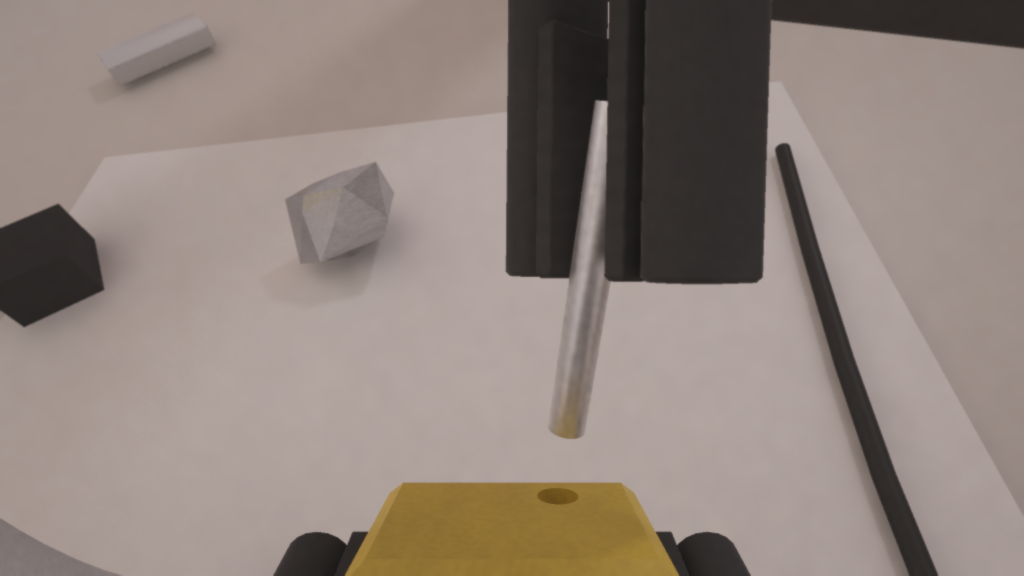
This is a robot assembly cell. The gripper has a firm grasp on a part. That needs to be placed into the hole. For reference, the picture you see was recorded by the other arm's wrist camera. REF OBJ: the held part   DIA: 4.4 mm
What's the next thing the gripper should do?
Swing the part's back end 8° left and 15° away from the camera, pivoting on its tip. Shift the part 1 mm left. Then push it straight in.
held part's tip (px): [566, 428]
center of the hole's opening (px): [557, 495]
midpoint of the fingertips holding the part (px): [619, 278]
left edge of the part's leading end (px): [547, 425]
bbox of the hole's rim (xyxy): [537, 488, 578, 504]
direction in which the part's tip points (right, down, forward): [-0.11, 0.95, 0.30]
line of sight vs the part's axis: 60°
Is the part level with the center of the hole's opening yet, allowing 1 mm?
no
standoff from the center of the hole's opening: 8 mm
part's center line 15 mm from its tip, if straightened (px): [566, 299]
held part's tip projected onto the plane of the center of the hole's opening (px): [566, 494]
